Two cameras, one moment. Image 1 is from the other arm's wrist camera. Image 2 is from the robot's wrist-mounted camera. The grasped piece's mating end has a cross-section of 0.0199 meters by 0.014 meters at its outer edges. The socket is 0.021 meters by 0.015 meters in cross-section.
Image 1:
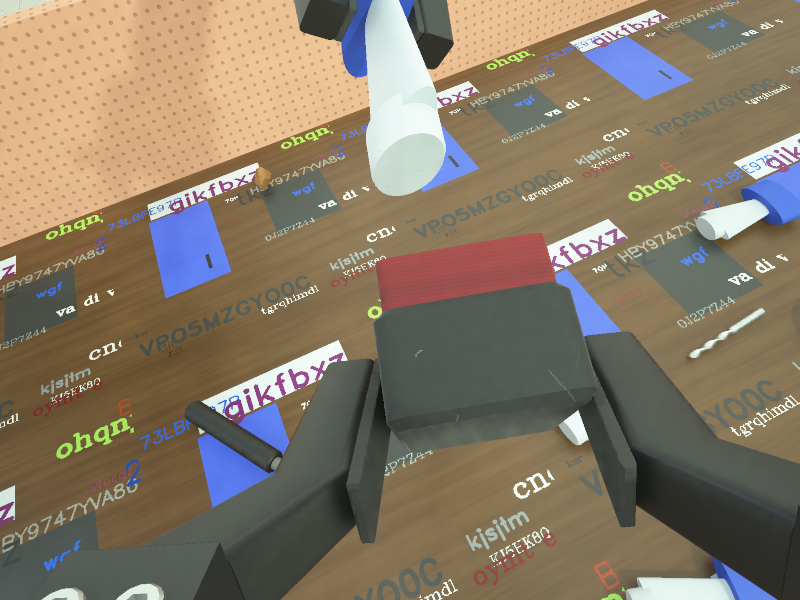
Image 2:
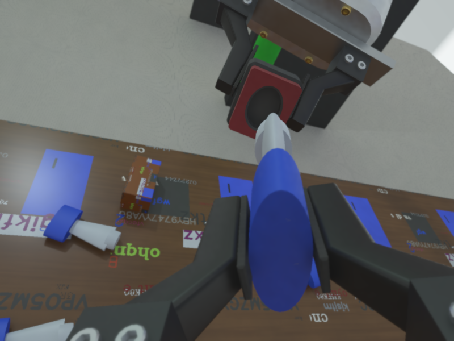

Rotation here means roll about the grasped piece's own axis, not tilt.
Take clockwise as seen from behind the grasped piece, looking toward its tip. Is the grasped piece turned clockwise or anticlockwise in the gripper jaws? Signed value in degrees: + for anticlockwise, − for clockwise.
-7
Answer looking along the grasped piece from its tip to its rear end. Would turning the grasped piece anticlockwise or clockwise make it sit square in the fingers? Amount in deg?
7° clockwise
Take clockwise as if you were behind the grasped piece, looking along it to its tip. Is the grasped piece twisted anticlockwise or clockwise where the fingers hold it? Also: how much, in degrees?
7° clockwise
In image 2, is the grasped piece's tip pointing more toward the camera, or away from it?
Away
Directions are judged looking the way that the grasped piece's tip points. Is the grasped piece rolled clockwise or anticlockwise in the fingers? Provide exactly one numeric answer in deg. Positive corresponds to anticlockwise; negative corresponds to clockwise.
-7
